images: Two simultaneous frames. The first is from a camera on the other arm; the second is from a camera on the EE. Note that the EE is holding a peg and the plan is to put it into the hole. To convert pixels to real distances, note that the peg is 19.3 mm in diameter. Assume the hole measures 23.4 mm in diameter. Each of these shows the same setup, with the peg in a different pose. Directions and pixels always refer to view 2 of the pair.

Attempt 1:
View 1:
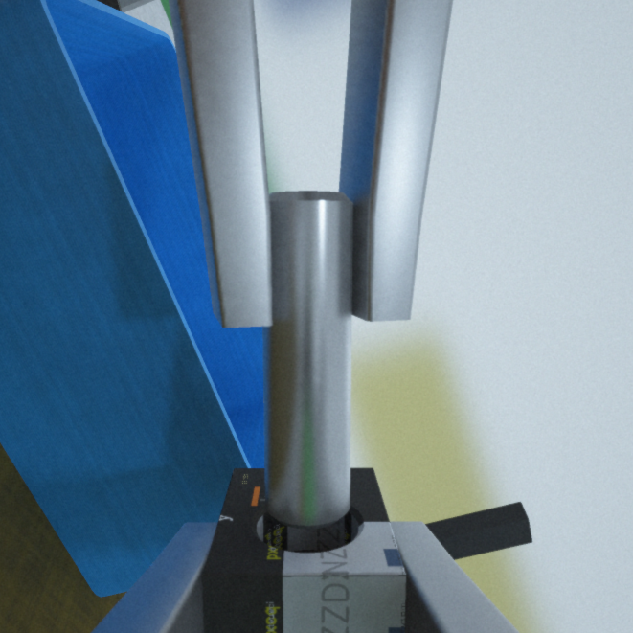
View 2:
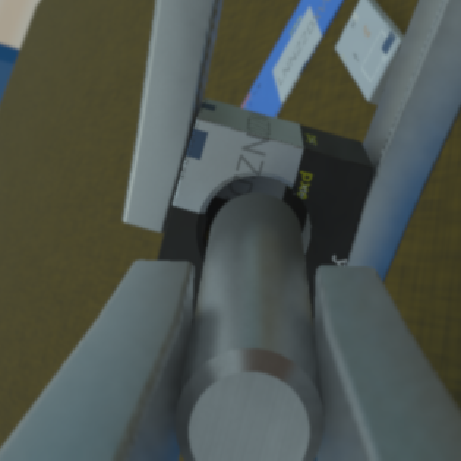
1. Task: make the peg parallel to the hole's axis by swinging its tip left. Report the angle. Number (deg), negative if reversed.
0
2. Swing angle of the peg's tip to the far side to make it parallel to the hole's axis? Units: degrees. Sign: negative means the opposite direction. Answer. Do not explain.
0
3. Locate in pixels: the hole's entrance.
[256, 231]
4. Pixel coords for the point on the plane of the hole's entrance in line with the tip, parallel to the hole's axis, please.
[256, 231]

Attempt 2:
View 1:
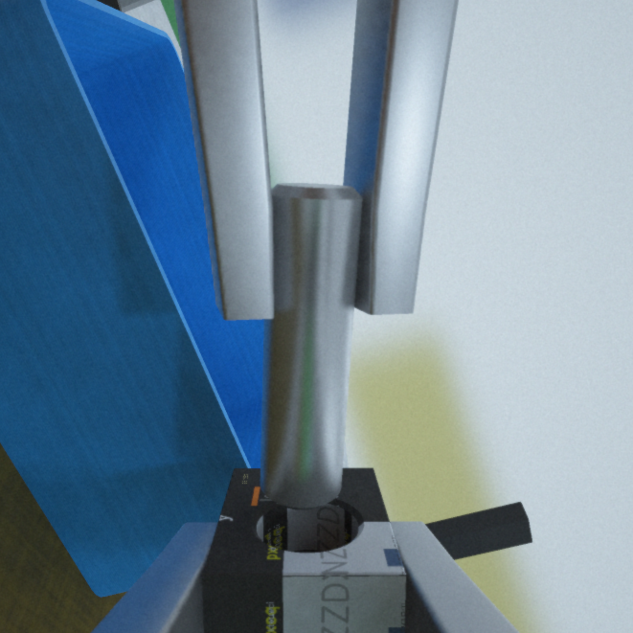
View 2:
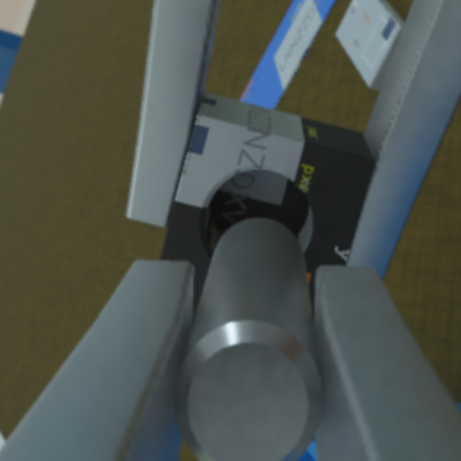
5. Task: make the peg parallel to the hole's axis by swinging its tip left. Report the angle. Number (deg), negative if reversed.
1
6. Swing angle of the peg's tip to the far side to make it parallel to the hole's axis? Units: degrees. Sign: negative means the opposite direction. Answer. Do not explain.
-8
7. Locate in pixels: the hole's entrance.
[259, 224]
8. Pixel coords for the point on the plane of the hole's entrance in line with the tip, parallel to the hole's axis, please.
[259, 254]

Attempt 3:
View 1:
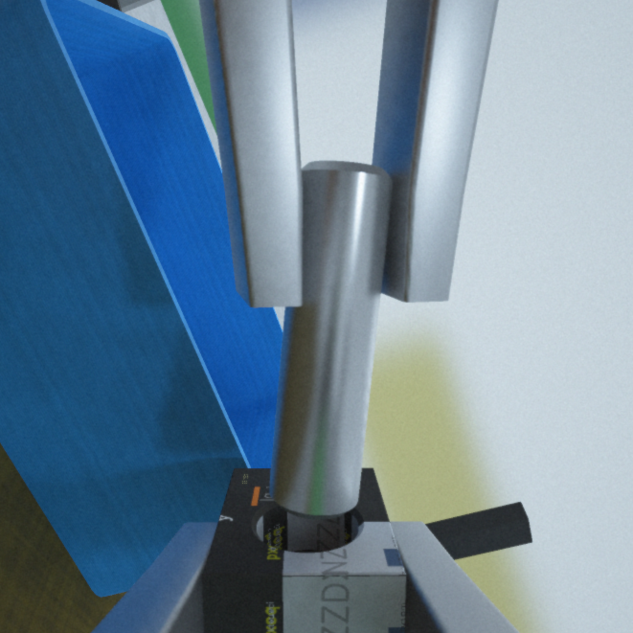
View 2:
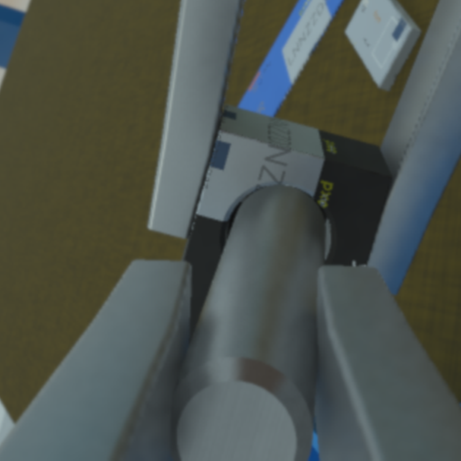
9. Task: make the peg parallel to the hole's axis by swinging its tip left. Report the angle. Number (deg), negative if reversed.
5
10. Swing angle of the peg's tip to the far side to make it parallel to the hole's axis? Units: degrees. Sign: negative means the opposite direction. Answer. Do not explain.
-1
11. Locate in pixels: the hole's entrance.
[278, 238]
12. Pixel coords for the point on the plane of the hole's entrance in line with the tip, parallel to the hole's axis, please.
[280, 213]

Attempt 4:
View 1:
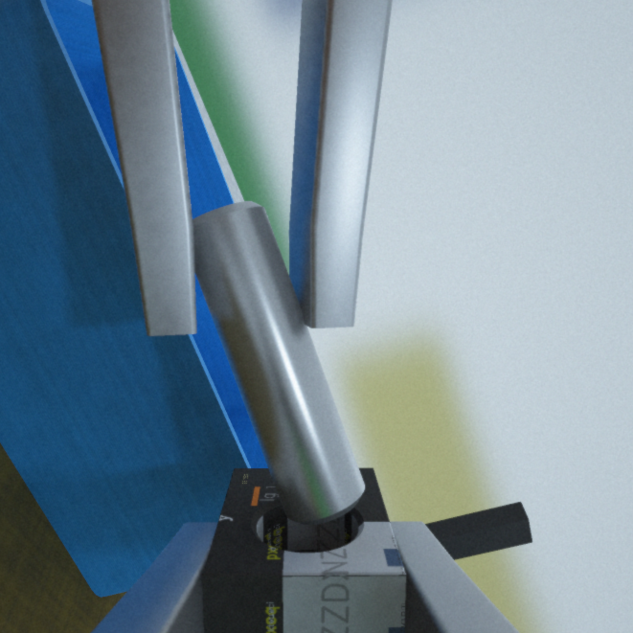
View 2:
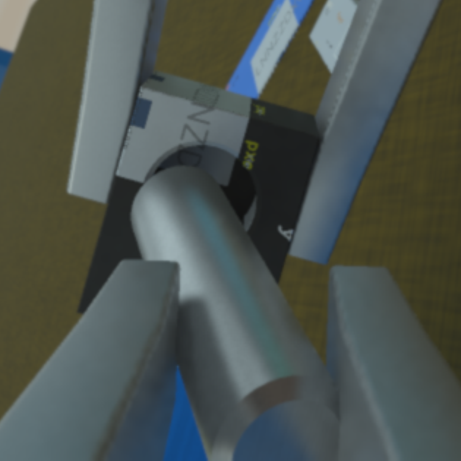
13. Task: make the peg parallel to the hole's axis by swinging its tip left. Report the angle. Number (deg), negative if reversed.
-20
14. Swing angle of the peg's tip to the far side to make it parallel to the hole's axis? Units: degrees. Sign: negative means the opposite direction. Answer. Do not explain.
4
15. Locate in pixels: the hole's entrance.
[201, 201]
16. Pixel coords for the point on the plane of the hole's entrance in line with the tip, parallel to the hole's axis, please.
[177, 202]

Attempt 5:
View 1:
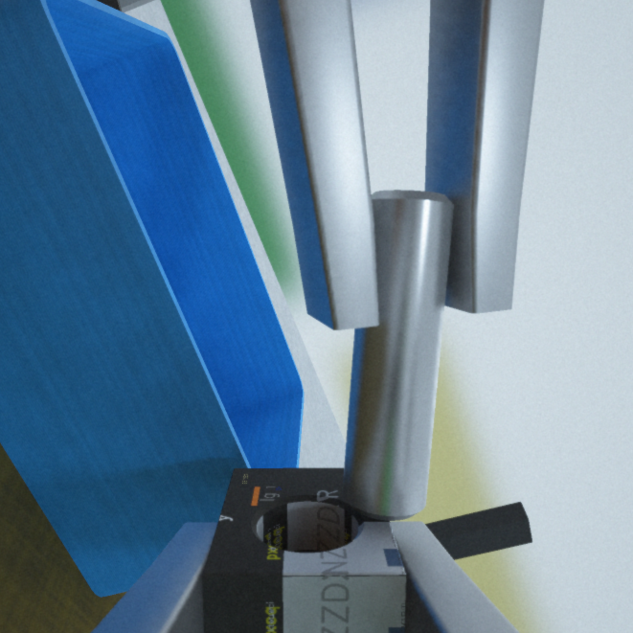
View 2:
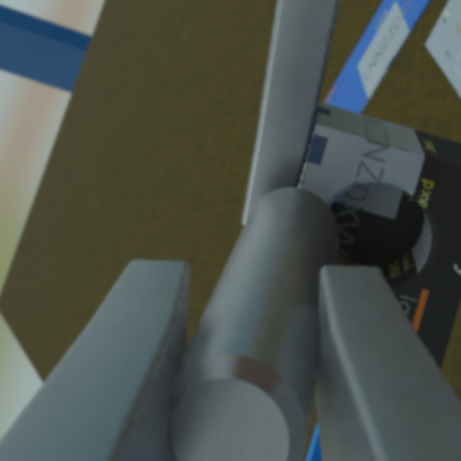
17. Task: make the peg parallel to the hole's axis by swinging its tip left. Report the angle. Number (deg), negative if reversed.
4
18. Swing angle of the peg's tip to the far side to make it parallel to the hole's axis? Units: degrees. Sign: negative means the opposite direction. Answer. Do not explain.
1
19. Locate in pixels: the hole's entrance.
[376, 238]
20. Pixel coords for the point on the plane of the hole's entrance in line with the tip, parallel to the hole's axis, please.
[294, 225]

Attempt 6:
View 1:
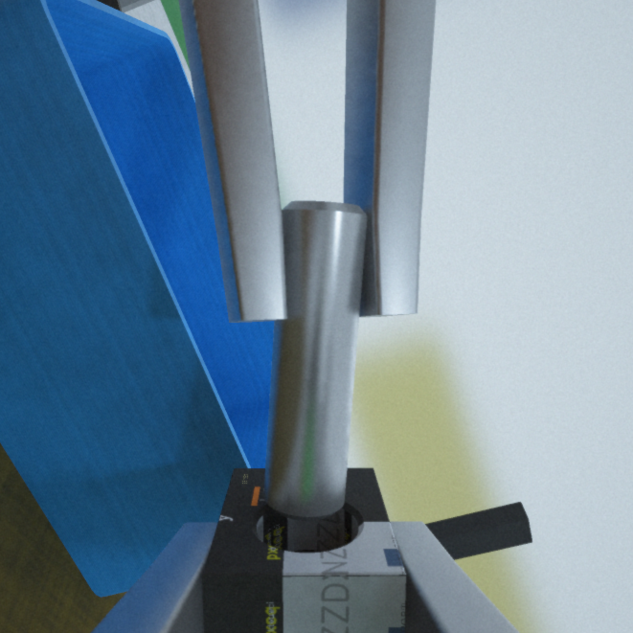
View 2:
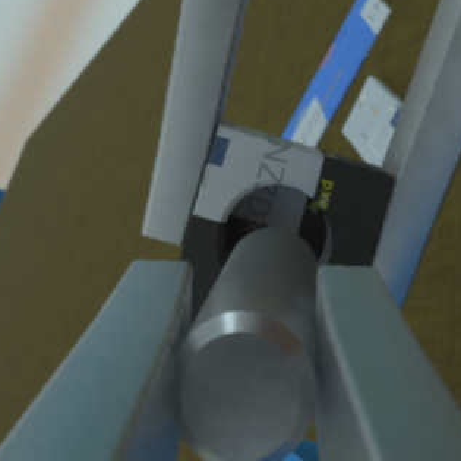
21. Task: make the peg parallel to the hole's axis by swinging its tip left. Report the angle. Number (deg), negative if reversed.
4
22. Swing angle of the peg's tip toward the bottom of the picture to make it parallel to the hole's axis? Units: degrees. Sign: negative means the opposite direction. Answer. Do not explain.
0
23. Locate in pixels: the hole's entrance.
[277, 242]
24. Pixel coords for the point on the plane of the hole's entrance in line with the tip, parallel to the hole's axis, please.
[273, 272]
